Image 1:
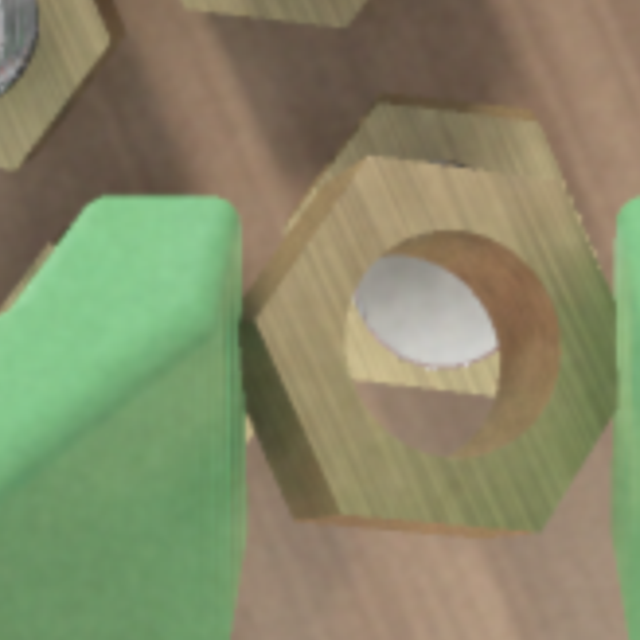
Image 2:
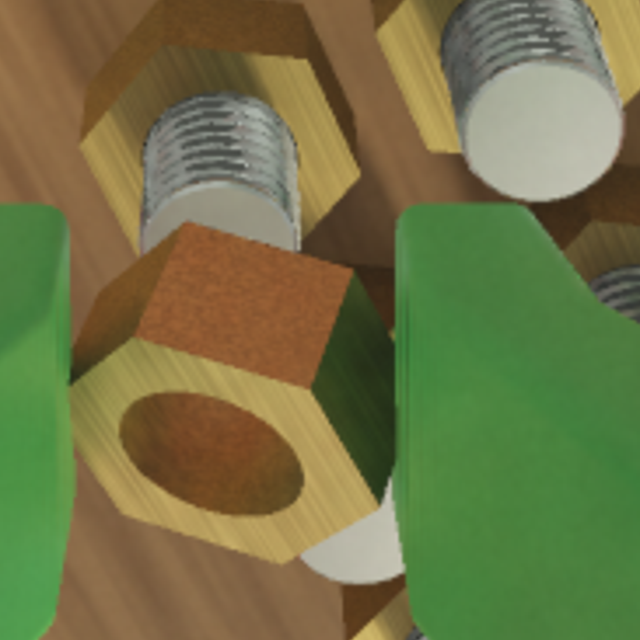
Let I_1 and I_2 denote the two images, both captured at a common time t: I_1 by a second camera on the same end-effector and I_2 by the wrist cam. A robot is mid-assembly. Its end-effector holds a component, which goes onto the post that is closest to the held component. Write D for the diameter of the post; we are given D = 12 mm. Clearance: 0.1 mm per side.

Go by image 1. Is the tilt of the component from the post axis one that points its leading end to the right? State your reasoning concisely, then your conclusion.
Leading end at (399, 361)
10 mm back along its center line: (453, 342)
If it were straight, that would be at (396, 396)
The difference has a component of 56.4 px to the right
At about 18.55 px/mm, that's 56.4 / 18.55 = 3.0 mm
Its rear end leans asin(3.0 / 10) = 17° that way, so its leading end points to the left
Answer: No
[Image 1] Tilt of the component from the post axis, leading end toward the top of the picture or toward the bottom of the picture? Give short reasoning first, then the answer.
Leading end at (399, 361)
10 mm back along its center line: (453, 342)
If it were straight, that would be at (396, 396)
The difference has a component of 50.2 px toward the top of the picture
At about 18.42 px/mm, that's 50.2 / 18.42 = 2.7 mm
Its rear end leans asin(2.7 / 10) = 16° that way, so its leading end points toward the bottom of the picture
Answer: Down
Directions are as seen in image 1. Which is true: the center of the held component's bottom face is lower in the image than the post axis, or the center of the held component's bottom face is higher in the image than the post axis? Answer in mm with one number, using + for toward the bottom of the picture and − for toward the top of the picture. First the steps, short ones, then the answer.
Leading end at (399, 361), post at (443, 280)
Gap along the axis ≈ 14.4 mm
Pushed straight on, it lands at (401, 319)
Its miss has a component of 39.5 px toward the bottom of the picture
Scale that way ≈ 15.63 px/mm
Offset = 39.5 / 15.63 = 2.5 mm
Answer: 2.5
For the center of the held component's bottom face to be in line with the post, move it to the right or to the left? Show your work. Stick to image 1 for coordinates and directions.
Leading end at (399, 361), post at (443, 280)
Gap along the axis ≈ 14.4 mm
Pushed straight on, it lands at (401, 319)
Its miss has a component of 41.4 px to the left
Scale that way ≈ 15.73 px/mm
Offset = 41.4 / 15.73 = 2.6 mm
Answer: Right
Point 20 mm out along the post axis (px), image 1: (445, 335)
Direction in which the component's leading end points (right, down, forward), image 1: [-0.29, 0.23, 0.93]
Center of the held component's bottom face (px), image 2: (258, 335)
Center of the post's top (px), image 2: (219, 251)
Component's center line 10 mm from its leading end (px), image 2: (211, 453)
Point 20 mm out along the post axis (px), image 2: (218, 417)
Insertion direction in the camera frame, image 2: [0.01, -0.45, 0.89]
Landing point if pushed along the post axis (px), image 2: (256, 222)
